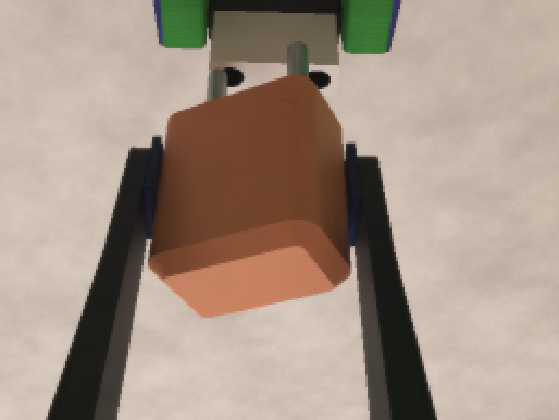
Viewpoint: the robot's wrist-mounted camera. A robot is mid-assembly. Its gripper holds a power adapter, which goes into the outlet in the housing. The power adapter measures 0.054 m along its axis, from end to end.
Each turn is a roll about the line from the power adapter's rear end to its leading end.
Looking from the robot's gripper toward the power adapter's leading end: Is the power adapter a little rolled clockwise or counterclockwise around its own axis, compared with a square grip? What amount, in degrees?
27.4° counterclockwise
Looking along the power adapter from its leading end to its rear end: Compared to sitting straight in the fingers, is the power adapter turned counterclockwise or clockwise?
Clockwise
